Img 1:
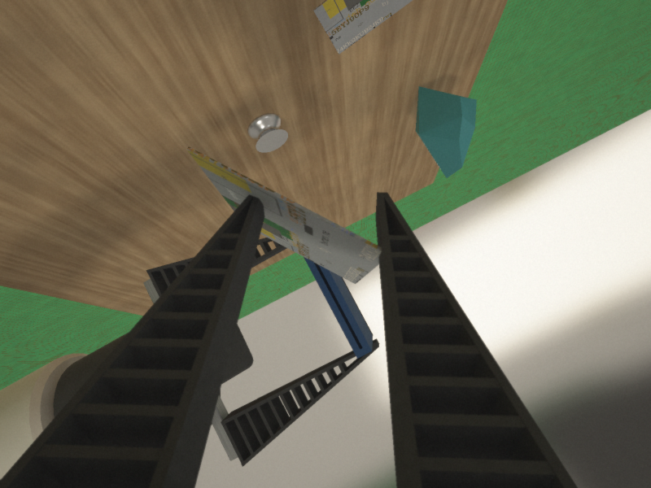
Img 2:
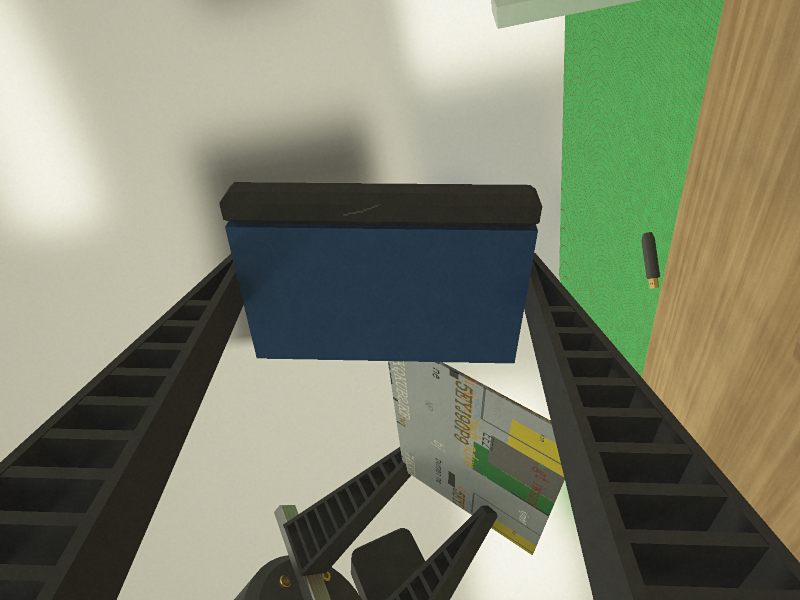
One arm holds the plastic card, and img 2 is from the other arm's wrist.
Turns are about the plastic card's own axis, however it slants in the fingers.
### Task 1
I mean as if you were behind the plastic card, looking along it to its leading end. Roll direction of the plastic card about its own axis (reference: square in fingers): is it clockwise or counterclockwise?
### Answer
clockwise
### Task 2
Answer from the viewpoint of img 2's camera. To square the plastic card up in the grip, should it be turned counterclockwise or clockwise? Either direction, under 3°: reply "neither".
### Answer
clockwise
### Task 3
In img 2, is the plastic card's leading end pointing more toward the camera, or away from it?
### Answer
toward
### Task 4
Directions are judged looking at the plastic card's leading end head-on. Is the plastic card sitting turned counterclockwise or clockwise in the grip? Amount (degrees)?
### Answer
27° counterclockwise
